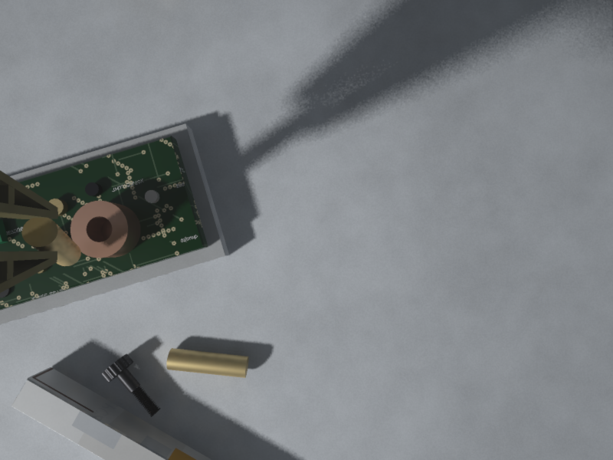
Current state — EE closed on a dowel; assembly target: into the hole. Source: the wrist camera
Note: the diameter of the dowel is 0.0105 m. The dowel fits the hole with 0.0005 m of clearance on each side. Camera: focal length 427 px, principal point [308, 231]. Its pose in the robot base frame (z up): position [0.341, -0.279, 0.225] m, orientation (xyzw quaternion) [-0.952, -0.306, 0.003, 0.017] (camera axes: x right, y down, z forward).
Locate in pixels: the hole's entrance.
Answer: [99, 229]
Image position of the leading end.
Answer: [67, 253]
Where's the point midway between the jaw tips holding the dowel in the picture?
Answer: [39, 235]
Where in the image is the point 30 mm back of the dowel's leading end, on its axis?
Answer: [47, 237]
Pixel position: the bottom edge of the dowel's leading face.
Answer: [65, 266]
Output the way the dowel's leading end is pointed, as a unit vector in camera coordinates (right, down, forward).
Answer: [-0.29, 0.24, 0.93]
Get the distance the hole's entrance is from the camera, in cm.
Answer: 20.9 cm
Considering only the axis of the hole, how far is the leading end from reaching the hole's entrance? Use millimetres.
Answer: 9 mm
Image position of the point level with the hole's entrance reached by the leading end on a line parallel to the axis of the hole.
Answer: [78, 253]
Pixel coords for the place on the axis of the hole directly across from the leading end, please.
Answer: [88, 228]
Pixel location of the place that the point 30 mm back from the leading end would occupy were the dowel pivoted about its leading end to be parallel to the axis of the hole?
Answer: [18, 255]
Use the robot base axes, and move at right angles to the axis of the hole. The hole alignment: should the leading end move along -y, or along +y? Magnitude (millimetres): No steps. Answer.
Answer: +y, 14 mm
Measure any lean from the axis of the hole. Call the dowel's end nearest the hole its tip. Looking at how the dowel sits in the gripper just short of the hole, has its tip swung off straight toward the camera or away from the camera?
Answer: Its tip has swung 16.9° away from the camera.
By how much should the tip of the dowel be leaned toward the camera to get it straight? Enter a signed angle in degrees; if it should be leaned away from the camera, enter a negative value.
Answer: 16.9°
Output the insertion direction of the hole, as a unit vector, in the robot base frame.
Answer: [0.00, 0.00, -1.00]
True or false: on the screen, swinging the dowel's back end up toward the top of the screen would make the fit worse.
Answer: True
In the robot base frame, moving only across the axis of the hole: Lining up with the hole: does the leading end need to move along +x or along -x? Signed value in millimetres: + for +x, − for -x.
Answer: 1
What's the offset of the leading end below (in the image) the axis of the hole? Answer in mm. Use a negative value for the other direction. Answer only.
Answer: 11
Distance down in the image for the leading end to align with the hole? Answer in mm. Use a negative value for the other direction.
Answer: -11
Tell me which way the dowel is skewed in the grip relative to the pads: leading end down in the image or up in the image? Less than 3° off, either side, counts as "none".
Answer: down
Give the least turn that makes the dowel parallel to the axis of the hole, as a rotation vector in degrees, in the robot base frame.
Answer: [20, -7, 0]
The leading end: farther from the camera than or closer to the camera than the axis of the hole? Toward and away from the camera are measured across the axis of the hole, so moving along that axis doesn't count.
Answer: farther
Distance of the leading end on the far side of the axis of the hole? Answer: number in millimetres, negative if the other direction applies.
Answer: 9
